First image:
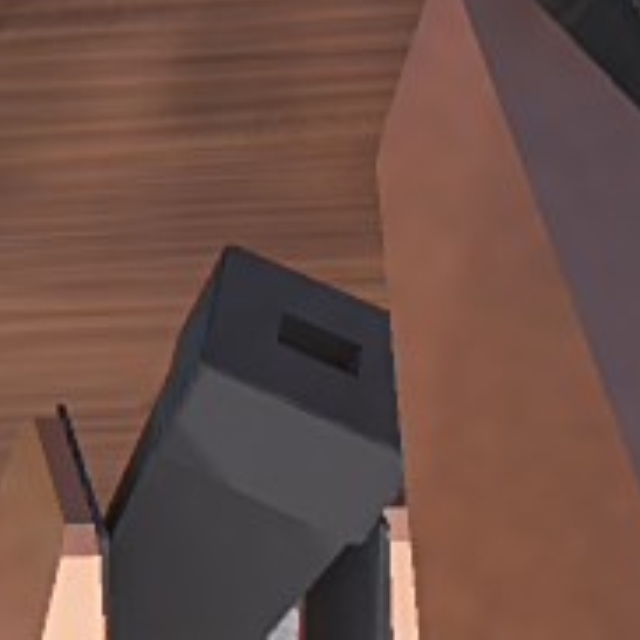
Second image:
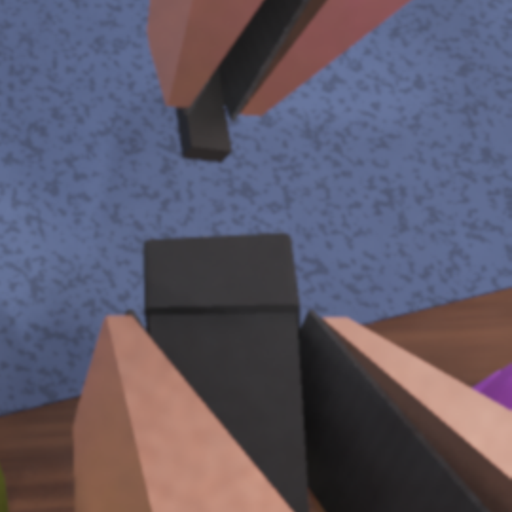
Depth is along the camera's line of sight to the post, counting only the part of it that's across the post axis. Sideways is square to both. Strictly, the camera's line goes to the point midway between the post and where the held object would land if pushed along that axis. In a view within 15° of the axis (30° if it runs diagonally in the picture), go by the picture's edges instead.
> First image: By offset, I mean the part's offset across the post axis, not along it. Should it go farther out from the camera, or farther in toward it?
Farther out from the camera, 4 mm.

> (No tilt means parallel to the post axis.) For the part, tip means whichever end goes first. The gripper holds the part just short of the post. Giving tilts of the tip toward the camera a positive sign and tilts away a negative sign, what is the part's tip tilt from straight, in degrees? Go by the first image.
-11.6°

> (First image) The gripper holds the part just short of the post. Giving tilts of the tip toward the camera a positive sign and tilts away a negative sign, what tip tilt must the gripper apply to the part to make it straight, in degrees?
+11.6°
